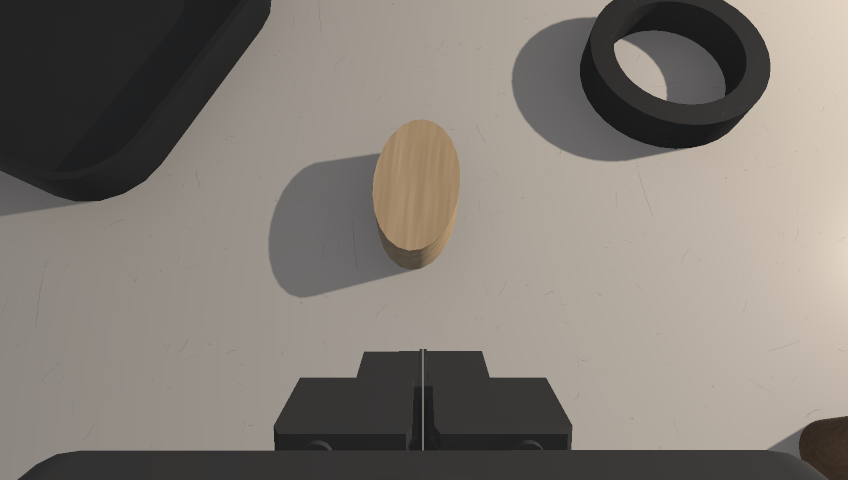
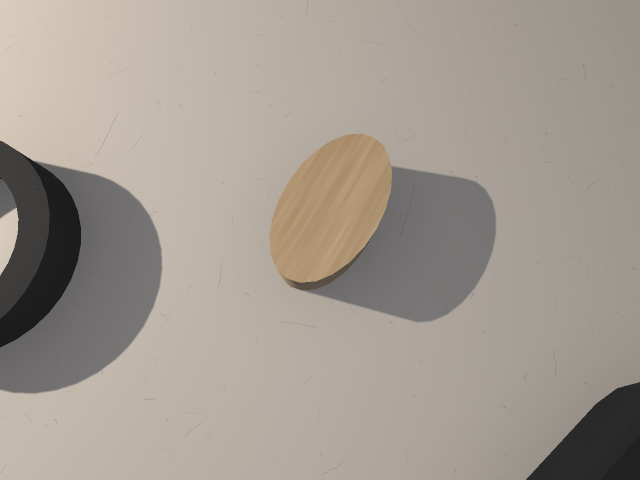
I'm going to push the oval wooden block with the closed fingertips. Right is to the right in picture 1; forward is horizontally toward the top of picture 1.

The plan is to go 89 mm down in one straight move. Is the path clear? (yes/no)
yes
